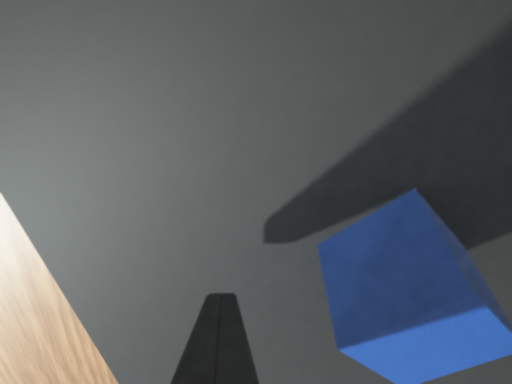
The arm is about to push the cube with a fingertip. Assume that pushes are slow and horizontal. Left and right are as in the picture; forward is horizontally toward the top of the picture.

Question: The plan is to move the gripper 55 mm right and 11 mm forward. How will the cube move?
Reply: It slides, and turns clockwise by about 35° (seen from above).

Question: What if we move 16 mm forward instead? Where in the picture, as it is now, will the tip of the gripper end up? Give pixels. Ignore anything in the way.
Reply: (219, 268)
